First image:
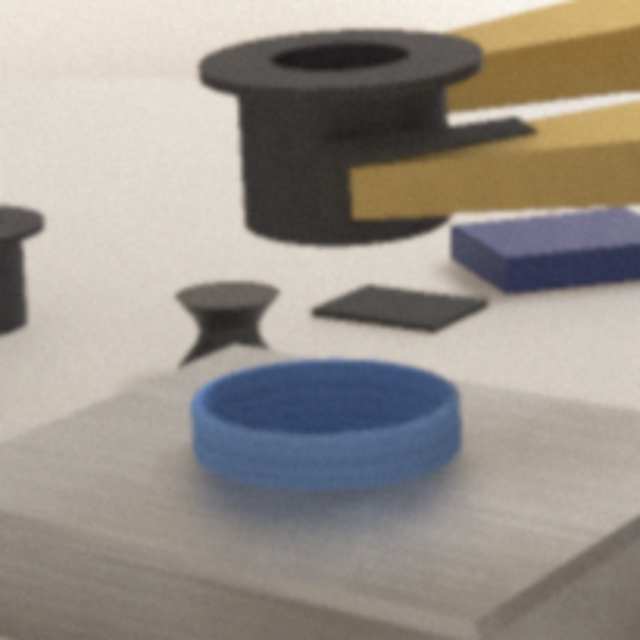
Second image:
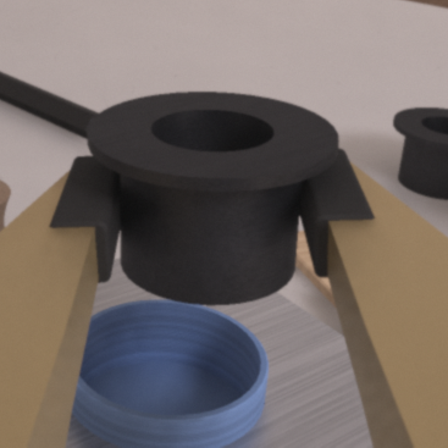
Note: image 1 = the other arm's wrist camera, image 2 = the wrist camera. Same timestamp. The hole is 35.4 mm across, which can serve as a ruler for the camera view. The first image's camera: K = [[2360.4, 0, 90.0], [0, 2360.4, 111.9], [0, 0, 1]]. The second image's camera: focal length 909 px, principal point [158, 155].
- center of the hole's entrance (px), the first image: [324, 395]
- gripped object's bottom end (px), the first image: [347, 218]
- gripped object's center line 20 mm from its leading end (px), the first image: [340, 82]
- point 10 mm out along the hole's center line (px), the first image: [321, 327]
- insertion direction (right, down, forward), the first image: [0.06, 0.98, 0.17]
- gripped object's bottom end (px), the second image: [207, 260]
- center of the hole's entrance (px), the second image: [166, 353]
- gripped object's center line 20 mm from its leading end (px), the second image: [211, 151]
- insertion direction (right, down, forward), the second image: [-0.06, 0.92, 0.39]
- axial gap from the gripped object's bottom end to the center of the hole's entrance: 24.1 mm
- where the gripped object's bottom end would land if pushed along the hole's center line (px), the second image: [197, 375]
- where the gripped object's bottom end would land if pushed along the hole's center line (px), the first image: [353, 379]
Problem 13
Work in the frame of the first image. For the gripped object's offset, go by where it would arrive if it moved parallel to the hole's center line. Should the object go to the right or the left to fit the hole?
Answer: It should go to the left.
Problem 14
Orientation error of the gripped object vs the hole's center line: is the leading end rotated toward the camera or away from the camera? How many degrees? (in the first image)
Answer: away, 2.8 deg
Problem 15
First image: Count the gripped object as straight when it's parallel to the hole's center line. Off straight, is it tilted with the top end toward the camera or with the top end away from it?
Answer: Top toward
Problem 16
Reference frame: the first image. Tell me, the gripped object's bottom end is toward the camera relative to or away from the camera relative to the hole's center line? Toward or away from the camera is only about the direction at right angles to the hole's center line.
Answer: away
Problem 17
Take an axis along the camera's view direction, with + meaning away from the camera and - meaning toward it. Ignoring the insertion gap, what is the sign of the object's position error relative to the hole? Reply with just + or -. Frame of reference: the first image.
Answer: +
